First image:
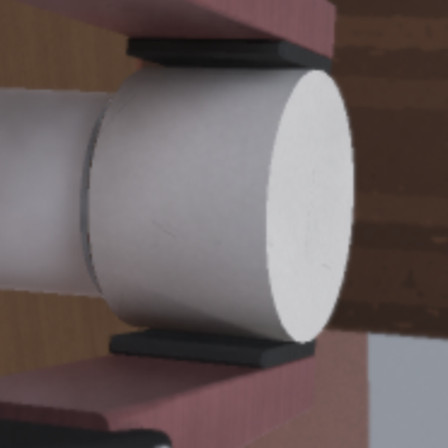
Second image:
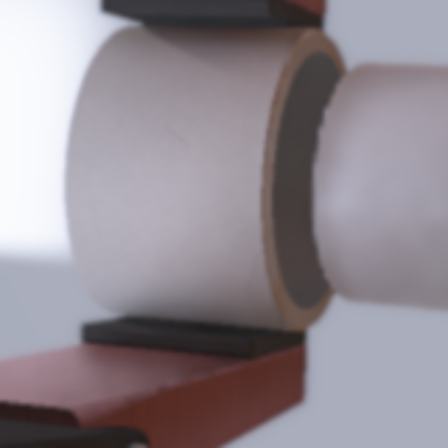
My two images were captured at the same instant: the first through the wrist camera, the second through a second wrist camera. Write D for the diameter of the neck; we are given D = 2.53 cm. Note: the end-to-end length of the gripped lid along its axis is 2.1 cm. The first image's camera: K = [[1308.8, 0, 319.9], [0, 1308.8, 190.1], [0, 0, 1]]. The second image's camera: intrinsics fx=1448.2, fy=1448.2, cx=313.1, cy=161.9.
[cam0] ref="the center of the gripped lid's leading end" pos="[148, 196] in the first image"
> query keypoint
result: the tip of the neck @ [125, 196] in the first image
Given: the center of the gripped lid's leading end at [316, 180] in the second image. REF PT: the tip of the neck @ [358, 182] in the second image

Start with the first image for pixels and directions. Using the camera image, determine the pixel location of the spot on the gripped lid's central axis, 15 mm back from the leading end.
[264, 203]
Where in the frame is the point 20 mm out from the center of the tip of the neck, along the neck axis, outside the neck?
[280, 205]
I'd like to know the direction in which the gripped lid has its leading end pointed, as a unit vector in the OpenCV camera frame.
[-0.95, -0.05, 0.31]
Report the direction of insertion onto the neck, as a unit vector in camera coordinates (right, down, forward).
[-0.97, -0.06, 0.22]
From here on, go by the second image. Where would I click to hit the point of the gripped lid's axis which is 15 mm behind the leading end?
[184, 172]
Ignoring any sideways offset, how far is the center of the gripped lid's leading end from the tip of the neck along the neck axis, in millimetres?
3.9 mm
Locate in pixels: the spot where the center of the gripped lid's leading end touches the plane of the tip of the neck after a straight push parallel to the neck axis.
[350, 182]
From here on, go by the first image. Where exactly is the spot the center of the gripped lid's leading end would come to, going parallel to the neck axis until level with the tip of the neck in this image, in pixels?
[118, 195]
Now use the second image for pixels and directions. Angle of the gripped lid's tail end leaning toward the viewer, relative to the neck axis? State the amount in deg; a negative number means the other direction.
5
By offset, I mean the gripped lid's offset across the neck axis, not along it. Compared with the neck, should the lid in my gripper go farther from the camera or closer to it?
It should go farther from the camera.
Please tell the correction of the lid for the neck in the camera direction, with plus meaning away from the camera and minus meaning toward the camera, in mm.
+2.2 mm
